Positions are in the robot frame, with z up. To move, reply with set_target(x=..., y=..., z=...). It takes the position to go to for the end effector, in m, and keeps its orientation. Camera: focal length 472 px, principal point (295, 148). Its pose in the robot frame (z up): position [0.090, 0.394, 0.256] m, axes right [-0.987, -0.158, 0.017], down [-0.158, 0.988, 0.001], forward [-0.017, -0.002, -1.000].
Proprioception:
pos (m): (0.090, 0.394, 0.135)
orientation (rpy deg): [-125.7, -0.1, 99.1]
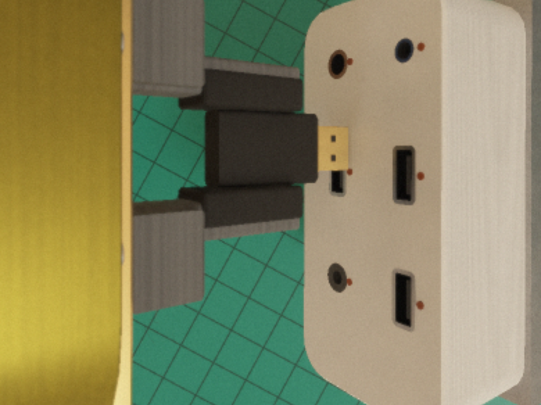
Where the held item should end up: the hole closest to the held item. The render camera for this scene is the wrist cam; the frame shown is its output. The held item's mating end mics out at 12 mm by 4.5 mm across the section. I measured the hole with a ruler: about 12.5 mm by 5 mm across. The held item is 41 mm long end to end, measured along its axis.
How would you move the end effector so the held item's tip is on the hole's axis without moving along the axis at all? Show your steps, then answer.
Now at (0.090, 0.394, 0.135)
Move by (0.001, 0.007, -0.003)
x: 0.090 + 0.001 = 0.091
y: 0.394 + 0.007 = 0.401
z: 0.135 - 0.003 = 0.132
Answer: set_target(x=0.091, y=0.401, z=0.132)
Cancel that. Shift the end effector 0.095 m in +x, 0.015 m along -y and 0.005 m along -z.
set_target(x=0.185, y=0.379, z=0.130)
